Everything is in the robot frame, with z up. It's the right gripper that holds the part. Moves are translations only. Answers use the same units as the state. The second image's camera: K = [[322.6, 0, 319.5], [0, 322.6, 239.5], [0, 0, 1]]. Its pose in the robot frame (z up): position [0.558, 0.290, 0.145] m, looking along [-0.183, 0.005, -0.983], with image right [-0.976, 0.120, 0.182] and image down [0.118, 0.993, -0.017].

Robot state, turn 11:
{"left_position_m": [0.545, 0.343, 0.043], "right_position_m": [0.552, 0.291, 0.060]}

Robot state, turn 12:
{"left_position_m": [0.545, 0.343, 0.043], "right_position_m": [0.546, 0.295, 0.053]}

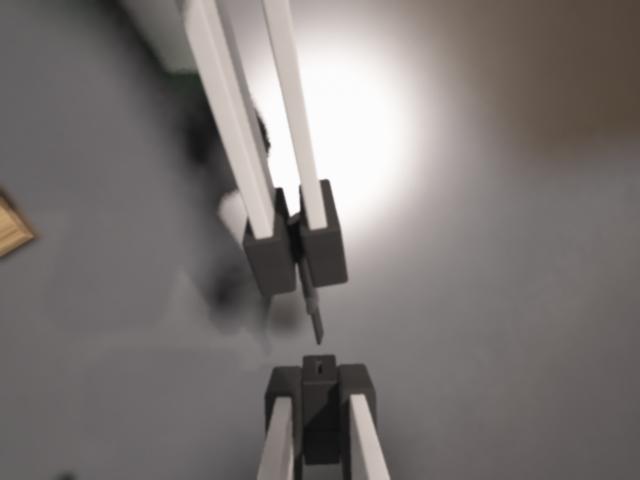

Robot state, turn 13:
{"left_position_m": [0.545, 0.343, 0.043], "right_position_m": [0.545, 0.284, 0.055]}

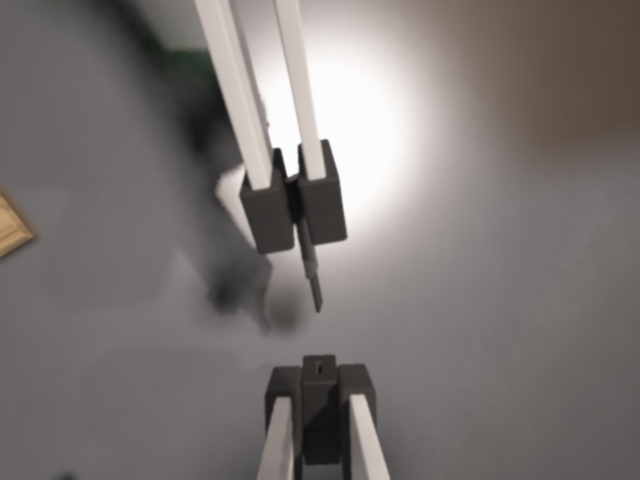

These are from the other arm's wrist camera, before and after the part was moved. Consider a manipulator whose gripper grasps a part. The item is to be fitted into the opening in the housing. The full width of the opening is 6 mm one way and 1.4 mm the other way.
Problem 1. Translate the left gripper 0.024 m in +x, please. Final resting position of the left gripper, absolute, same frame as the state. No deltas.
[0.569, 0.343, 0.043]
